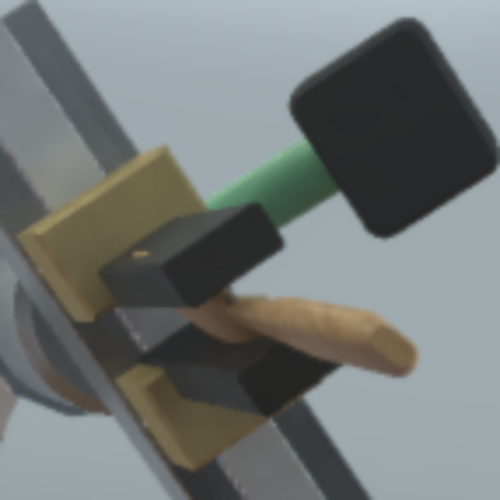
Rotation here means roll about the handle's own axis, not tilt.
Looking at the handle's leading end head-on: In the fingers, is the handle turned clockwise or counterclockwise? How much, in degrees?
counterclockwise, 19.6°
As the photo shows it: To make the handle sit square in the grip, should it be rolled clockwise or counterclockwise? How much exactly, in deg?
clockwise, 19.6°
